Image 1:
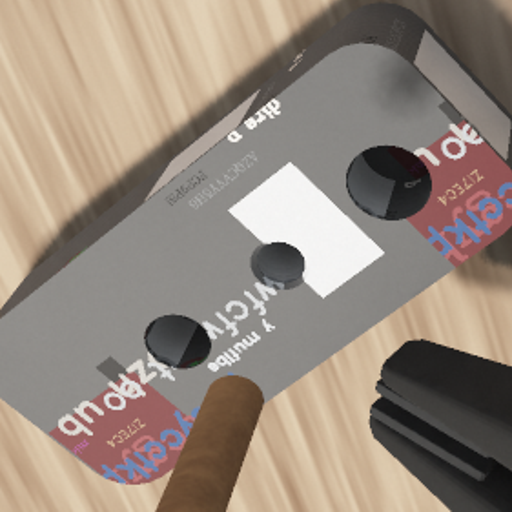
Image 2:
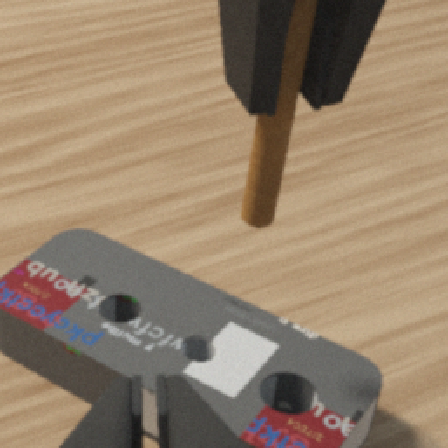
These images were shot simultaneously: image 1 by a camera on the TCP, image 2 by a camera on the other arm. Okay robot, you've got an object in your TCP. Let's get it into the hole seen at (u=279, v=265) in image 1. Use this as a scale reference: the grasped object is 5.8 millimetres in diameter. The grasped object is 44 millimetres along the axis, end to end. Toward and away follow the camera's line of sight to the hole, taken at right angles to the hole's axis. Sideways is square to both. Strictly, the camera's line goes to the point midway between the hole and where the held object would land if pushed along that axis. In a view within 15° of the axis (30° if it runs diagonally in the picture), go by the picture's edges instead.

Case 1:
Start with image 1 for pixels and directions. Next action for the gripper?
Swing the object's back end 2.3 degrees away from the viewer, pivoting on its tip. Shift the object 1 mm to the left and 8 mm away from the viewer. Then slide it straight in.
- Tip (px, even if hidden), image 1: (236, 394)
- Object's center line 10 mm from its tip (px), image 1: (210, 461)
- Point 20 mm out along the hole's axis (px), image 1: (238, 361)
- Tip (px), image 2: (256, 219)
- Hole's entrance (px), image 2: (200, 348)
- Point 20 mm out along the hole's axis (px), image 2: (207, 270)
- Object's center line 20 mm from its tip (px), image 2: (274, 120)
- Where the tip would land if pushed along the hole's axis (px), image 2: (238, 358)
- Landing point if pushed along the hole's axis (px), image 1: (307, 223)
